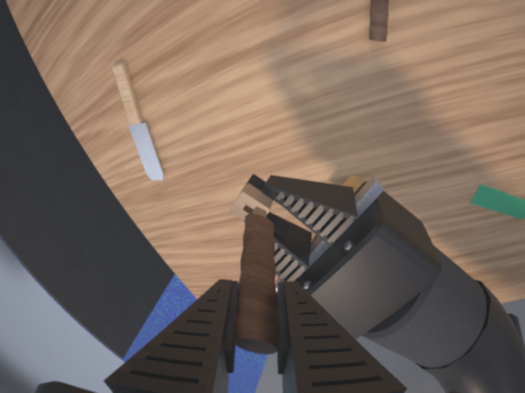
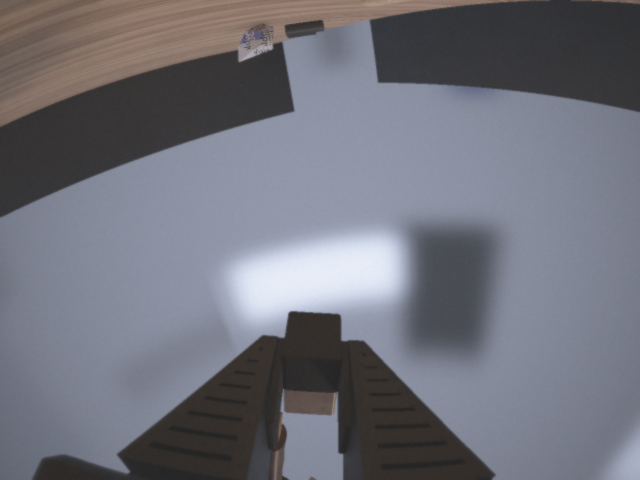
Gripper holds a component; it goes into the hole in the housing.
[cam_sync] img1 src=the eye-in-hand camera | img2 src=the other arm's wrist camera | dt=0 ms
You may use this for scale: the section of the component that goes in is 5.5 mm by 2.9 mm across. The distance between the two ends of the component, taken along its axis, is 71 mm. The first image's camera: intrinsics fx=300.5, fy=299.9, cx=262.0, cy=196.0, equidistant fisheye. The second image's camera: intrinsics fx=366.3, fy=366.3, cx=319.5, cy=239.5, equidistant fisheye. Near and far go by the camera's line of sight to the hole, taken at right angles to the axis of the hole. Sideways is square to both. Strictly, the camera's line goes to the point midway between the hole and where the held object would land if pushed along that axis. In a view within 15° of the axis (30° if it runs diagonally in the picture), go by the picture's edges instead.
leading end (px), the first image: [259, 210]
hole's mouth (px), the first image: [249, 210]
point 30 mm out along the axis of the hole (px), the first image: [232, 244]
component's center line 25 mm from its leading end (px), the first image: [258, 244]
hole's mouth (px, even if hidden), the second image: [310, 391]
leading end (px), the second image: [277, 417]
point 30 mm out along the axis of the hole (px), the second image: [307, 440]
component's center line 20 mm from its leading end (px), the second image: [274, 454]
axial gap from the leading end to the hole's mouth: 11 mm
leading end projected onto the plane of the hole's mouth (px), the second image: [275, 396]
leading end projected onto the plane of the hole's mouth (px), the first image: [264, 199]
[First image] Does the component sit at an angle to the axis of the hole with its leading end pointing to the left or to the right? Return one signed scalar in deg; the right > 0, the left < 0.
-11
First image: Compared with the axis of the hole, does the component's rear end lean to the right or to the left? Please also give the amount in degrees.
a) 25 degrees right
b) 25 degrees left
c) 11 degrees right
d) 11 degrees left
c
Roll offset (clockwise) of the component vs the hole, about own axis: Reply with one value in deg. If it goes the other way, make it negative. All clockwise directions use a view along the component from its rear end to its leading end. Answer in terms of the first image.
-4
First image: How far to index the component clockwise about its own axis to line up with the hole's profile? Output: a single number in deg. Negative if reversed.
+4
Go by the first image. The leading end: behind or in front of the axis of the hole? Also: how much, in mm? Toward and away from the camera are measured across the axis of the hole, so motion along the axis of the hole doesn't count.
9 mm in front
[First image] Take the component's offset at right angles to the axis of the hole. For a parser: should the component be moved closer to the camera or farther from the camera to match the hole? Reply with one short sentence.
It should be moved farther from the camera.
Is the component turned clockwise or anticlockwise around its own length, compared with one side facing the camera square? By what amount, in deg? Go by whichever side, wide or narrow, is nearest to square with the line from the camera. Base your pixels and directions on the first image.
26 degrees clockwise
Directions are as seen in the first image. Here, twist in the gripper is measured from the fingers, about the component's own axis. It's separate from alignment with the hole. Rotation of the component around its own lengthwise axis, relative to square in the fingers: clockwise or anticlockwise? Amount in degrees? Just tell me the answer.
26 degrees clockwise
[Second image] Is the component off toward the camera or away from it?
toward
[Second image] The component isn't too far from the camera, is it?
No, it isn't.
